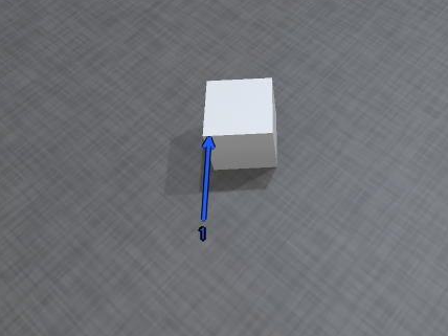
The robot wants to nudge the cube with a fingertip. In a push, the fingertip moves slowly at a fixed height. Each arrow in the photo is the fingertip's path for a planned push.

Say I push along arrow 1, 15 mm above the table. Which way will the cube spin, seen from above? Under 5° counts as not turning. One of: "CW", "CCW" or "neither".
CW
